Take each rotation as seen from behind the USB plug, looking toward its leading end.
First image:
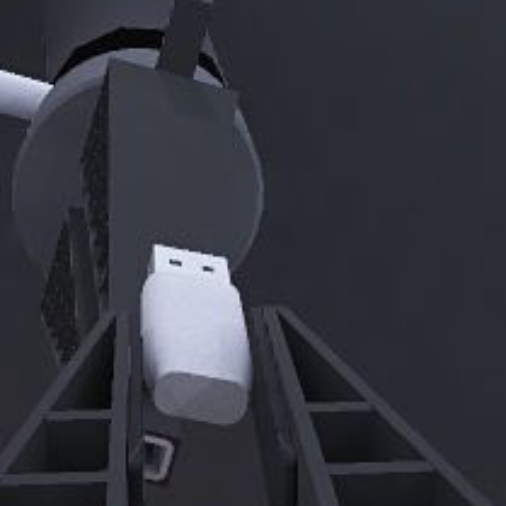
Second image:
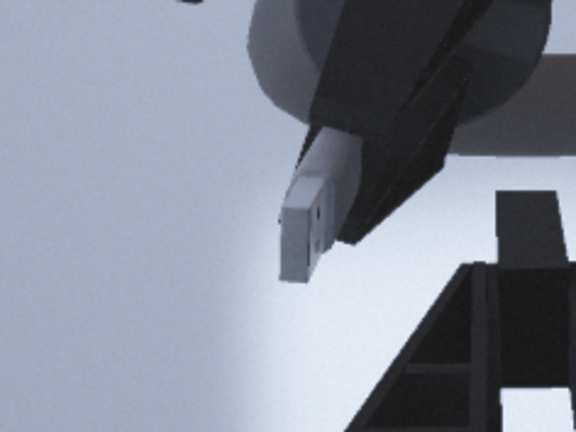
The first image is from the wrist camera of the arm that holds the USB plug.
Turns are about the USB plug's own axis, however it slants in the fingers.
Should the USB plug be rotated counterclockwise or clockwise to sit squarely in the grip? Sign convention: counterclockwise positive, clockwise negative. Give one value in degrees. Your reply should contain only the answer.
13

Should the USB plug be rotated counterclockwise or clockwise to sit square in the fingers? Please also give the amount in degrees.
counterclockwise, 13 deg
